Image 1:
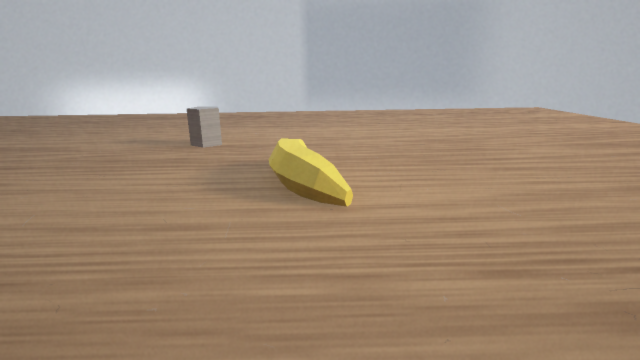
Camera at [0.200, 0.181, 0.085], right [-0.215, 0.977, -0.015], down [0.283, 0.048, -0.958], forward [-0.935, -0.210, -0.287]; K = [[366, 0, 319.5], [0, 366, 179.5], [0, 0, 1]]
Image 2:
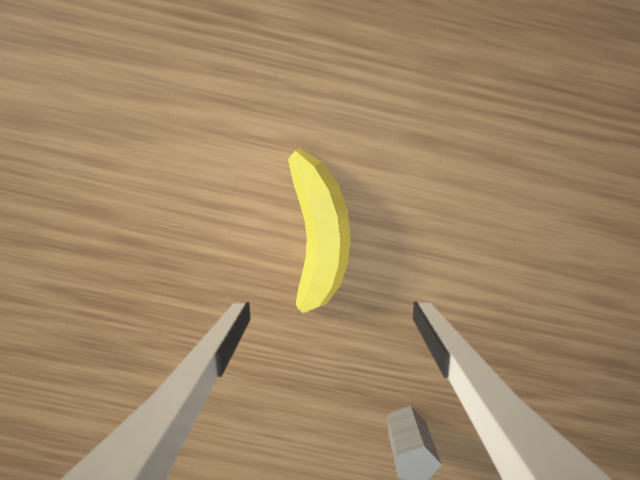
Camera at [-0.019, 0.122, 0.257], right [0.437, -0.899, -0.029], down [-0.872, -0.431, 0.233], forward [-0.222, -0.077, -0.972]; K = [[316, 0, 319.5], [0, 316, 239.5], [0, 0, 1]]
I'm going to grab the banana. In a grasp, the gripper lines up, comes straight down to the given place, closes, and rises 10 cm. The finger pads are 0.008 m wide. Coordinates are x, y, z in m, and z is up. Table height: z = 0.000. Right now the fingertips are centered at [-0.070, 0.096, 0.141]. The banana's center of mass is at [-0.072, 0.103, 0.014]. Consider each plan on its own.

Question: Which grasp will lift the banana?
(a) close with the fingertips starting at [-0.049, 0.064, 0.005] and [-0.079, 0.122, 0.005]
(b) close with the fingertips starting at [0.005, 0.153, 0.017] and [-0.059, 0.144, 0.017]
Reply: (a)

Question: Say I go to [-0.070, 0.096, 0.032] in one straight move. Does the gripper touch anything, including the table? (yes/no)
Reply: no

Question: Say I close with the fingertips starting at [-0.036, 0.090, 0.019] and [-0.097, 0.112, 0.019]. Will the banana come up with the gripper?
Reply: No
